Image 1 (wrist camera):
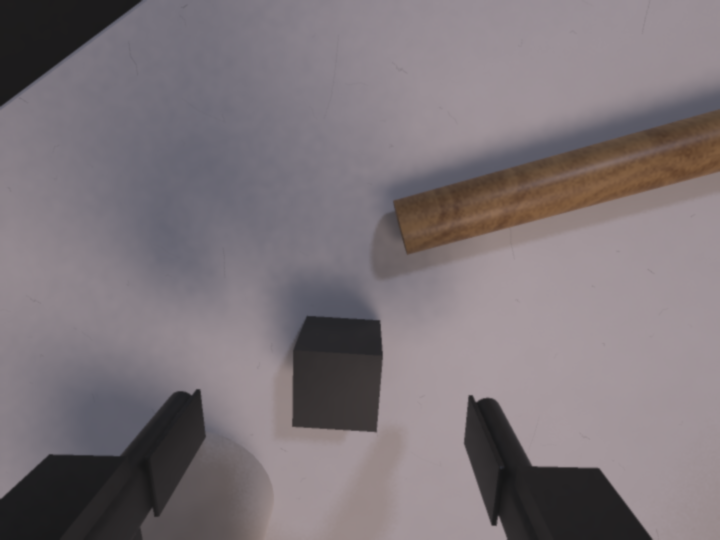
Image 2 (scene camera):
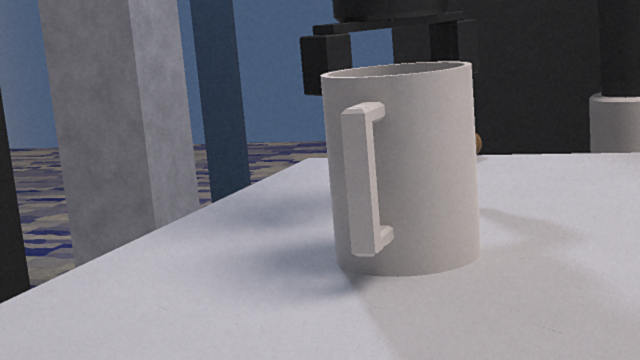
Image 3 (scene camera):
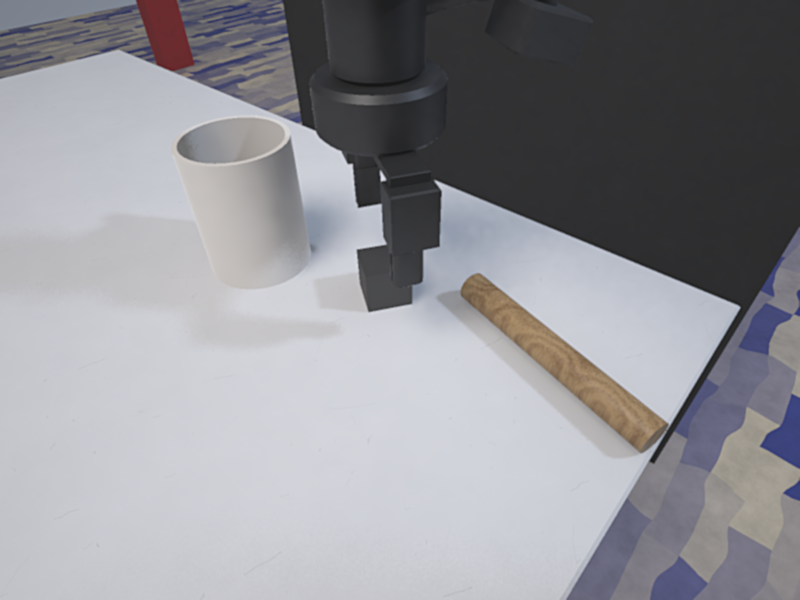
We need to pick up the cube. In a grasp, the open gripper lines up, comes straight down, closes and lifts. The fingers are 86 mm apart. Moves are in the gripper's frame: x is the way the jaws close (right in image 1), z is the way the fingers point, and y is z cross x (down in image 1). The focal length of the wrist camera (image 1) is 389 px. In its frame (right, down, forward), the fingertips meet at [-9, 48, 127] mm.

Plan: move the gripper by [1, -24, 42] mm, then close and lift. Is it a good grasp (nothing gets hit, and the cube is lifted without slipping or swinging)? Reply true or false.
false

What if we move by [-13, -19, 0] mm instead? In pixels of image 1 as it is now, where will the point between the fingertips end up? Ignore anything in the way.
[292, 363]

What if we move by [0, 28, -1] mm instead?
[334, 488]
